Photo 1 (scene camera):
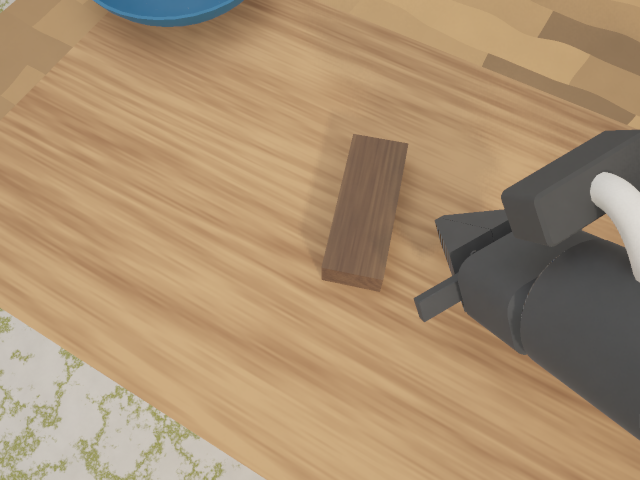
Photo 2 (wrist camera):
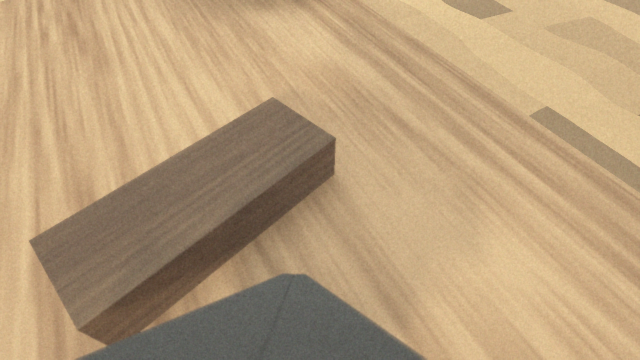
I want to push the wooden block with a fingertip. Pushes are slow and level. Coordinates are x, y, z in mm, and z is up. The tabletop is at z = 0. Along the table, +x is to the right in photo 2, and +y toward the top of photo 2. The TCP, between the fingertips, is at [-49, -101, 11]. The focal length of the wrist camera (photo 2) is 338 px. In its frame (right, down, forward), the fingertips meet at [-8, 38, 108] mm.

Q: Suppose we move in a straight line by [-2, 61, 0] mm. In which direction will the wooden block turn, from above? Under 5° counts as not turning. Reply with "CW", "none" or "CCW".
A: CCW

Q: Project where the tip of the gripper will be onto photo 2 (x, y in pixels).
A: [295, 158]

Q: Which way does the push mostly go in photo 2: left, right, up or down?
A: up
